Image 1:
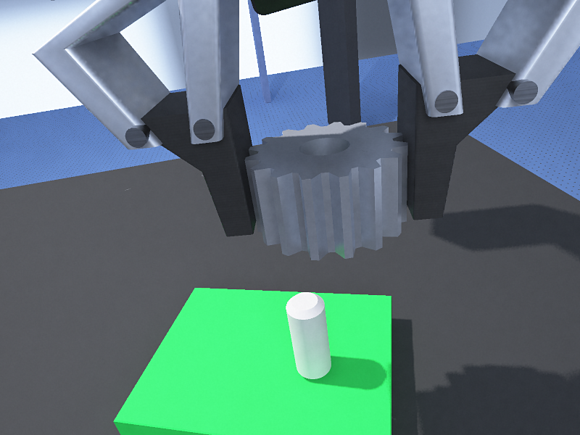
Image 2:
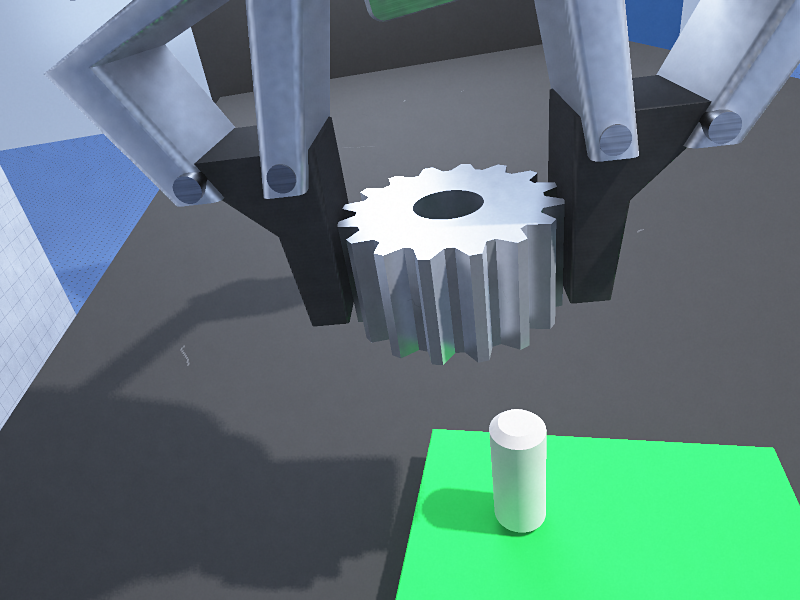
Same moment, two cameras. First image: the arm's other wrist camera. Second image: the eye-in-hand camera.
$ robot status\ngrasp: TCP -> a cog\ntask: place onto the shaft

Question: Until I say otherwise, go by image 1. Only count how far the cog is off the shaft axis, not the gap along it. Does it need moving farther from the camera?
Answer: Yes.

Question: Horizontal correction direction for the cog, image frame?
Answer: left
